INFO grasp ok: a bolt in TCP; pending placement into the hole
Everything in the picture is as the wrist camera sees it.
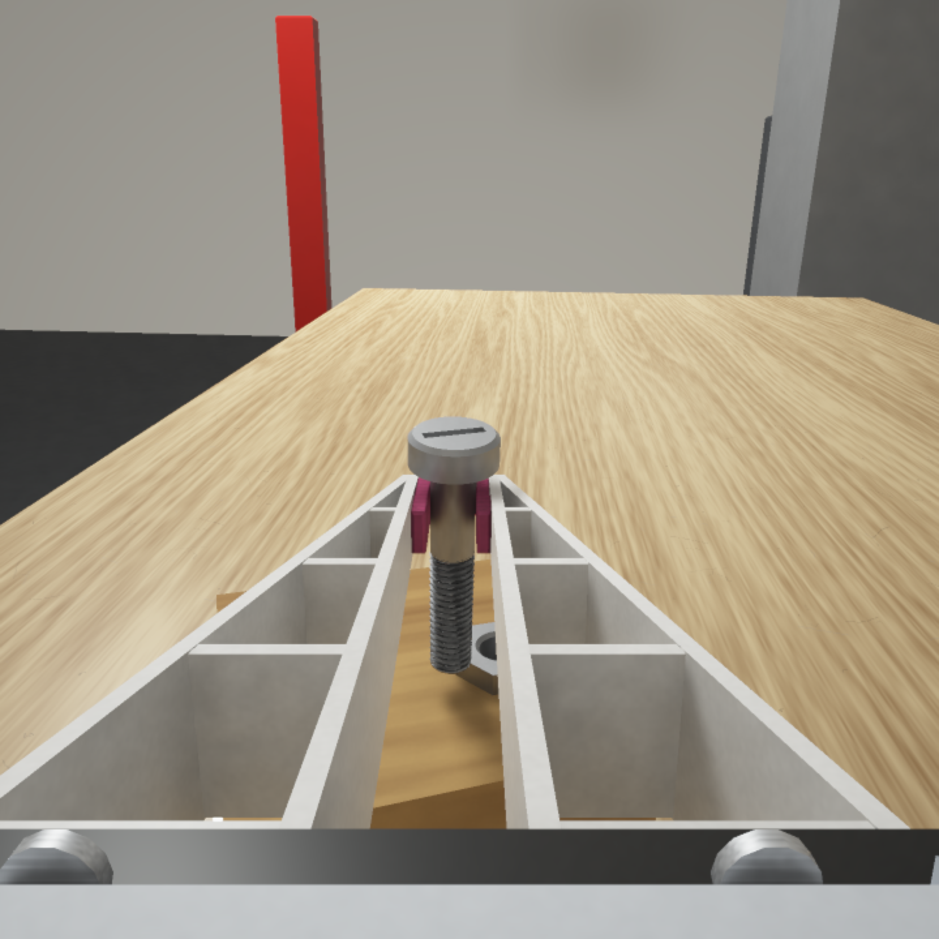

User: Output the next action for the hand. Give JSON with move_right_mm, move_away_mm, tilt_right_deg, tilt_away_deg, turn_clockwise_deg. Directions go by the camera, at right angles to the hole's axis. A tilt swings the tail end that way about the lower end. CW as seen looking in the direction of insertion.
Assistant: {"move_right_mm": 10.1, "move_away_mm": 6.5, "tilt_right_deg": -1, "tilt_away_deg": 6, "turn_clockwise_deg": 0}
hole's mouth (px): (503, 645)
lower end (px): (450, 661)
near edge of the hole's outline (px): (503, 659)
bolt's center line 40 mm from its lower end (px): (453, 470)
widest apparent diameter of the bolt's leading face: 41 px
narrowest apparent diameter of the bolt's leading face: 27 px
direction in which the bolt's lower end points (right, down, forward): [-0.02, 0.90, 0.44]
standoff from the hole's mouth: 0.5 mm
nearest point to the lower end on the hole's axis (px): (503, 643)
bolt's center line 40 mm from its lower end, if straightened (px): (451, 460)
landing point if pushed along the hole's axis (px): (450, 663)
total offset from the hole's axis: 12.0 mm
